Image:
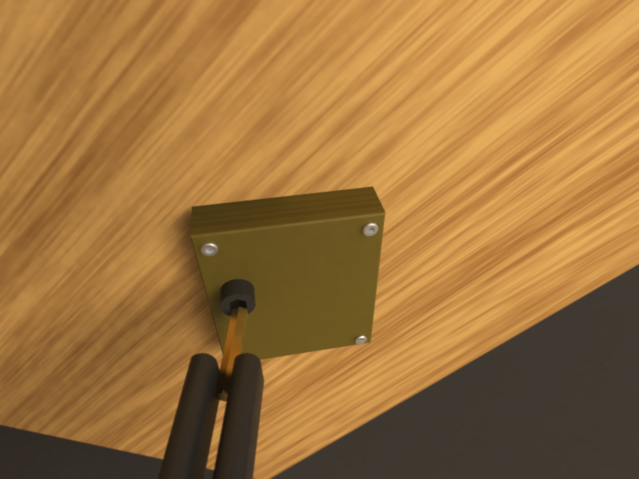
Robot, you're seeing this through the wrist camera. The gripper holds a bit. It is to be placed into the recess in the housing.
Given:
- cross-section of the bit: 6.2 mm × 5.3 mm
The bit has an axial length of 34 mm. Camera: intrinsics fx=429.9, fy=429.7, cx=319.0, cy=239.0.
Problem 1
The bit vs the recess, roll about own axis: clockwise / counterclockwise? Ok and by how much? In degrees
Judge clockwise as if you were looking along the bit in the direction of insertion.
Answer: 0 degrees
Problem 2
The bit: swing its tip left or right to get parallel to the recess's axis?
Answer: Left
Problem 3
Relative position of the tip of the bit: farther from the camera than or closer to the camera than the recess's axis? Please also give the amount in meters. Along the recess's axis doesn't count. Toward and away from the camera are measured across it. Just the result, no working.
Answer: 0.003 m farther
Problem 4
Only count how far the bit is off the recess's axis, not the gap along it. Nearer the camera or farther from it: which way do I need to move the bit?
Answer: Nearer the camera.
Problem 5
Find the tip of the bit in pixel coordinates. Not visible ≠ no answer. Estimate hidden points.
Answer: (240, 311)
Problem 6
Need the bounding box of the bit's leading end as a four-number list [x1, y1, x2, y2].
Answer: [232, 306, 248, 316]
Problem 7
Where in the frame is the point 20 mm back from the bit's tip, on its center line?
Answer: (231, 358)
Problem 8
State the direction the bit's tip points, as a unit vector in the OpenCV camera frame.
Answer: [0.01, -0.65, 0.76]
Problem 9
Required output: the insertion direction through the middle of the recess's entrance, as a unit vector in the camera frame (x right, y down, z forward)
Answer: [-0.17, -0.65, 0.74]
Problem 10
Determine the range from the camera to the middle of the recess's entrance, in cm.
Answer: 16.0 cm
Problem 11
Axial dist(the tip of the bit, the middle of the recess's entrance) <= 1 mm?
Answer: Yes
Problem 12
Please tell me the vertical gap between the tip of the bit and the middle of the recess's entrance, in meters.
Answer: 0.001
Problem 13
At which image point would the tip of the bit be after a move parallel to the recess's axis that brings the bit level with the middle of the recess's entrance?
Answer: (240, 310)
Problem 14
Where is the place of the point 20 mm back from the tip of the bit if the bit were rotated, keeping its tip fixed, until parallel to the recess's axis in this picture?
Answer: (242, 358)
